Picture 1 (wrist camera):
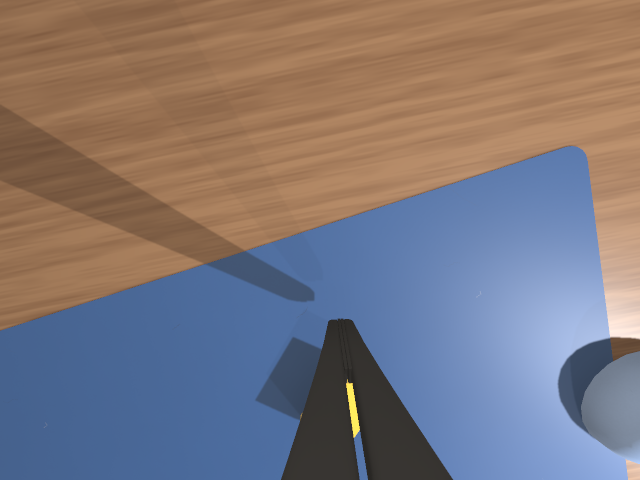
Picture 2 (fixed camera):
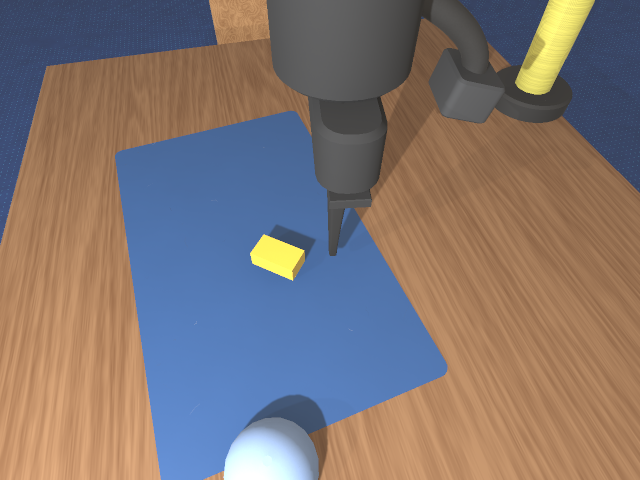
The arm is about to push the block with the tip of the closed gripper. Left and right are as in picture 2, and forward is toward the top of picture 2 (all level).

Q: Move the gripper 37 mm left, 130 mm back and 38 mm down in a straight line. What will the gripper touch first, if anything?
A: The table
